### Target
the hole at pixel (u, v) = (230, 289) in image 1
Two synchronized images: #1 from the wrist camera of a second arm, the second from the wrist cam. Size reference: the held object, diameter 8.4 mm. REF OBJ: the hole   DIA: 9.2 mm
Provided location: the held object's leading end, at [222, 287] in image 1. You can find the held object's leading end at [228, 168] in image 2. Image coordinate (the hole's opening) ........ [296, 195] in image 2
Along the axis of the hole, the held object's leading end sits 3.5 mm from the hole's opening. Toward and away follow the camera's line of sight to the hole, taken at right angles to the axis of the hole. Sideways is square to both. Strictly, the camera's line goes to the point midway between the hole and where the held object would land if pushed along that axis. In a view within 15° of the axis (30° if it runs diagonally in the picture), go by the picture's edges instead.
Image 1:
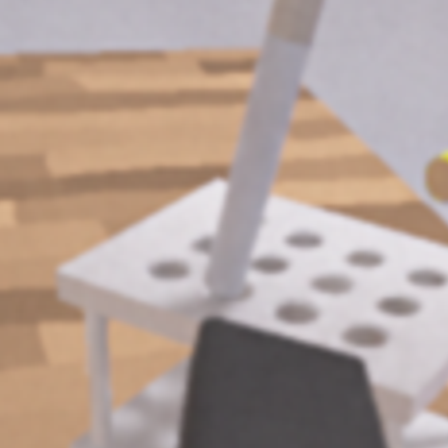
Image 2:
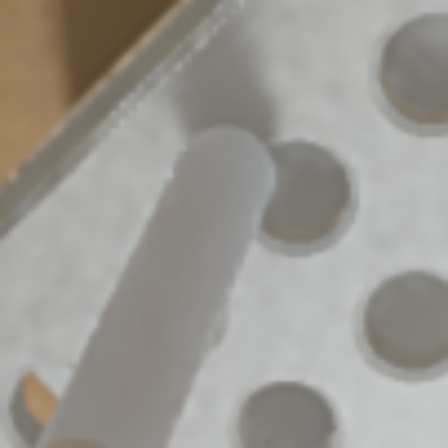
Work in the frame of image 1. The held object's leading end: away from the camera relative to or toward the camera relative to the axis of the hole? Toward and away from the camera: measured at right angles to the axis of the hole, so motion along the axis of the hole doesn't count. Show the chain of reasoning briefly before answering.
Image 1: tip at [222, 287], hole at [230, 289]
Image 2: tip at [228, 168], hole at [296, 195]
Let g be the gap along the axis, d the offset away from image 1's camera, and s the offset to the right in image 1
s ≈ -1.6 mm
In image 1 it looks 0.3 mm out along the axis: 0.89 g + 0.46 d = 0.3
In image 2 it looks -6.3 mm across the axis (right is positive): 0.99 d + 0.13 s = -6.3
Solving: g = 3.5 mm, d = -6.2 mm
Final answer: toward
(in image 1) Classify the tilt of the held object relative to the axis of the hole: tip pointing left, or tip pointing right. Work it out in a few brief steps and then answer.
Tip at [222, 287]
50 mm back along its center line: [289, 34]
If it were straight, that would be at [230, 24]
The difference has a component of 59.3 px right
At about 5.82 px/mm, that's 59.3 / 5.82 = 10.2 mm
Its back end leans asin(10.2 / 50) = 12° that way, so its tip points left
Final answer: left
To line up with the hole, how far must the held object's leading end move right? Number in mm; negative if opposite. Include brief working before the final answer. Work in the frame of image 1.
Tip at [222, 287], hole at [230, 289]
Gap along the axis ≈ 3.5 mm
Pushed straight in, it lands at [222, 302]
Its miss has a component of 7.9 px left
Scale that way ≈ 4.89 px/mm
Offset = 7.9 / 4.89 = 1.6 mm
Final answer: +1.6
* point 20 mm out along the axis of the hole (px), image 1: [233, 197]
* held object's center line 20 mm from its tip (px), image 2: [178, 280]
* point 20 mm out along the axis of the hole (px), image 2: [267, 261]
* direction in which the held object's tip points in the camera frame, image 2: [0.25, -0.63, 0.73]
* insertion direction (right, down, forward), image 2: [0.20, -0.48, 0.85]
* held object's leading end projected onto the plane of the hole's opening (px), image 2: [234, 158]
